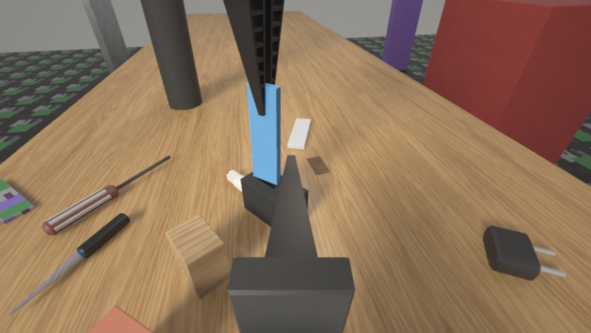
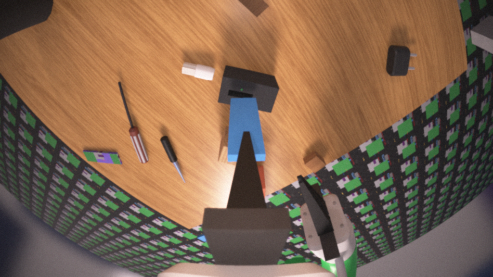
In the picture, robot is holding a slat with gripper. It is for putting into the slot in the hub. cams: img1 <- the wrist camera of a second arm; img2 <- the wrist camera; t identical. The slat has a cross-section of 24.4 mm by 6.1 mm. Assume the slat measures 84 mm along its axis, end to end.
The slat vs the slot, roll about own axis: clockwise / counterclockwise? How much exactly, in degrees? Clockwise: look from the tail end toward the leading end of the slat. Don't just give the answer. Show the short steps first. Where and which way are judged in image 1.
Across its leading end, its midline runs from (255, 174) to (278, 183)
Matched to the slot, that would run from (257, 172) to (276, 184)
So it's rolled about 13° counterclockwise
Answer: Counterclockwise, 13°
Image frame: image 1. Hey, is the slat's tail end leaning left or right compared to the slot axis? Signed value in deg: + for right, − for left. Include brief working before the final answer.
Leading end at (266, 178)
50 mm back along its center line: (265, 127)
If it were straight, that would be at (263, 127)
The difference has a component of 2.0 px right
At about 1.3 px/mm, that's 2.0 / 1.3 = 1.5 mm
Its tail end leans asin(1.5 / 50) = 2° that way, so its leading end points left
Answer: 2
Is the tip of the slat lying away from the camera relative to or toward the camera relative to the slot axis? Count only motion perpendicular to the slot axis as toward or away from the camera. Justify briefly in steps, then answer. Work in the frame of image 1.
Image 1: leading end at (266, 178), slot at (266, 181)
Image 2: leading end at (243, 100), slot at (240, 94)
Let g be the gap along the axis, d the offset away from image 1's camera, and s the offset to the right in image 1
s ≈ 0.4 mm
In image 1 it looks 2.3 mm out along the axis: 0.78 g + 0.63 d = 2.3
In image 2 it looks 5.7 mm out along the axis: 0.43 g - 0.71 d - 0.56 s = 5.7
Solving: g = 6.5 mm, d = -4.4 mm
Answer: Toward
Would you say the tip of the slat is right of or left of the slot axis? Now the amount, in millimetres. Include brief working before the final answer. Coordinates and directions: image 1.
Leading end at (266, 178), slot at (266, 181)
Gap along the axis ≈ 6.5 mm
Pushed straight in, it lands at (267, 184)
Its miss has a component of 0.5 px right
Scale that way ≈ 1.12 px/mm
Offset = 0.5 / 1.12 = 0.4 mm
Answer: Right, 0.4 mm
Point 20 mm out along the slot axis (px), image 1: (265, 163)
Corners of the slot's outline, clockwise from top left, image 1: (254, 177), (260, 174), (278, 185), (273, 188)
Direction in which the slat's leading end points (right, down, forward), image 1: [-0.02, 0.82, 0.57]
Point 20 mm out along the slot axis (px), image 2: (240, 104)
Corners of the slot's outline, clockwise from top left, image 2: (228, 89), (253, 94), (251, 100), (227, 95)
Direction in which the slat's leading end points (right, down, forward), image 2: [-0.04, -0.59, 0.81]
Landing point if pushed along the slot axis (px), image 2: (243, 97)
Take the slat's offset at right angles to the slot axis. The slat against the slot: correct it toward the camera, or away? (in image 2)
toward the camera
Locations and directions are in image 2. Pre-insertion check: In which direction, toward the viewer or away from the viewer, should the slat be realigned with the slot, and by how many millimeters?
Toward the viewer, 3.3 mm
